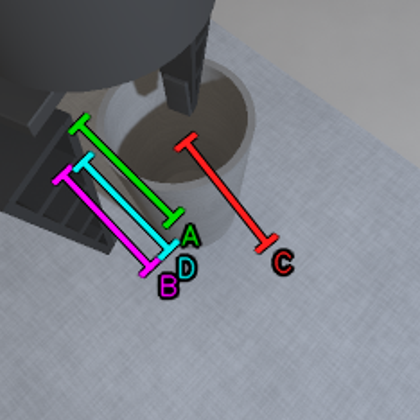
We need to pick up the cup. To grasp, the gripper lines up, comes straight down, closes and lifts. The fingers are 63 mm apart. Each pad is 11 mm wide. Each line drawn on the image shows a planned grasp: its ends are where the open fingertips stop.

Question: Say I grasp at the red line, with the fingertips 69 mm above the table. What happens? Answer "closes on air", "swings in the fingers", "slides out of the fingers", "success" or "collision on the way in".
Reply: success
